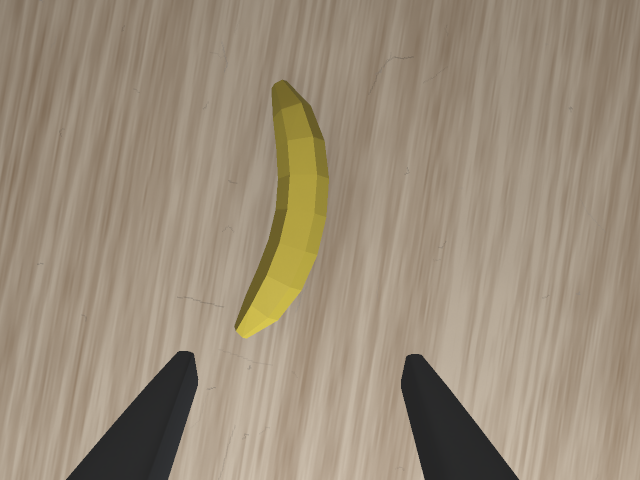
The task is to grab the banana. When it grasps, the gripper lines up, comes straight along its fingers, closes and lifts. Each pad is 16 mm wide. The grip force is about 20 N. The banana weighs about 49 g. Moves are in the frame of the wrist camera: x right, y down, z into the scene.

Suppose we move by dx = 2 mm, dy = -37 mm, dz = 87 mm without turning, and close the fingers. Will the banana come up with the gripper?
Yes
